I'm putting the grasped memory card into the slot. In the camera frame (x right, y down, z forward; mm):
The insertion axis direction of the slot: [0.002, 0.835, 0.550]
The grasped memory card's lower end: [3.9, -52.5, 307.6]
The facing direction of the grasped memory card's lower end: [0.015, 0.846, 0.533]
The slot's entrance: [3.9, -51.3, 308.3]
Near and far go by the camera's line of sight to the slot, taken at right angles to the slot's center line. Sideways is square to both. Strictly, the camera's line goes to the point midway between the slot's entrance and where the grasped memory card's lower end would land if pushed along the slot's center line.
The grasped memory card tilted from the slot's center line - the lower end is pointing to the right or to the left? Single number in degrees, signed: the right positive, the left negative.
0.8
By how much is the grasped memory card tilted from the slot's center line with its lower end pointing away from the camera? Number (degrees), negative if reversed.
-1.1
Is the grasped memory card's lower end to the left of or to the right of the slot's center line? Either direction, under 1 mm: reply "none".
none
